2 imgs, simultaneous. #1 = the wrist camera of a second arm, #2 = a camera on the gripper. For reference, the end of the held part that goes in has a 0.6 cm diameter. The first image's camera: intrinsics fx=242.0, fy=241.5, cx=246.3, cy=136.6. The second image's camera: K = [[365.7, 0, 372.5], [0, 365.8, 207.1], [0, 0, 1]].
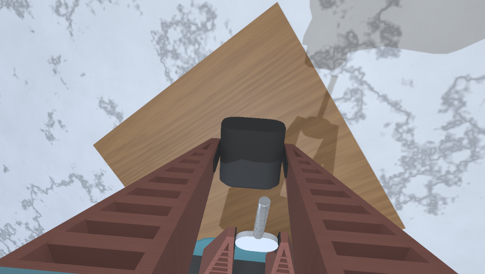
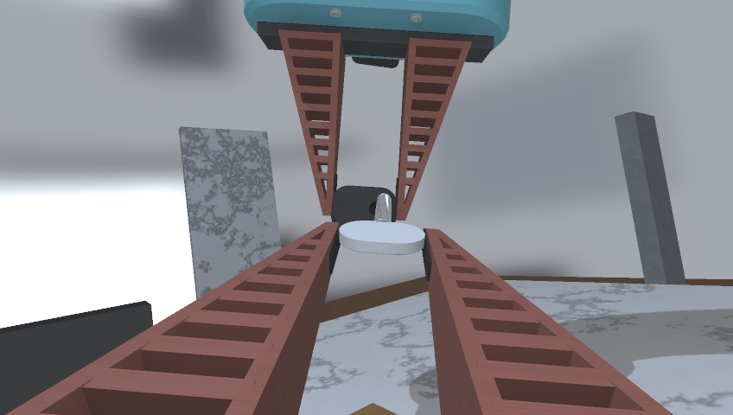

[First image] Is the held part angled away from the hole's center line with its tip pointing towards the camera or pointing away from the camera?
towards

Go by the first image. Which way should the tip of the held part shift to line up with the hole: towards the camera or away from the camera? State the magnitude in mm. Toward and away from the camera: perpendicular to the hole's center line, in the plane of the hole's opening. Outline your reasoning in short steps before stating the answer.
Tip at (264, 200), hole at (260, 181)
Gap along the axis ≈ 9.1 mm
Pushed straight in, it lands at (266, 184)
Its miss has a component of 3.0 px towards the camera
Scale that way ≈ 1.04 px/mm
Offset = 3.0 / 1.04 = 2.9 mm
So: away, 2.9 mm
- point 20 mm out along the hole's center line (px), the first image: (257, 214)
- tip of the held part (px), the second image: (384, 200)
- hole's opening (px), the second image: (376, 208)
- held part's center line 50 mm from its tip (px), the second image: (381, 246)
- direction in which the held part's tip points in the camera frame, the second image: [0.05, -0.28, 0.96]
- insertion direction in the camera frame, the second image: [0.00, 0.08, 1.00]
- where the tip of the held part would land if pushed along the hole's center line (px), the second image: (383, 202)

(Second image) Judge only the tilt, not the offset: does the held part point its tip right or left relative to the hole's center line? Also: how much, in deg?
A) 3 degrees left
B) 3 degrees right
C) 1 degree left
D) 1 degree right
B

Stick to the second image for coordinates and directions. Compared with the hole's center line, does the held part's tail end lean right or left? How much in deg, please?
left, 3 degrees

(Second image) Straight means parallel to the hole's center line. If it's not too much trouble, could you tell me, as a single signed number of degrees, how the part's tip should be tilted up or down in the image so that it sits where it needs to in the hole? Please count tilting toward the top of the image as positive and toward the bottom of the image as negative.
-21°

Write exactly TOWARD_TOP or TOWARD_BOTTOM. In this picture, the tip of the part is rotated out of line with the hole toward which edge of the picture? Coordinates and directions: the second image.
TOWARD_TOP
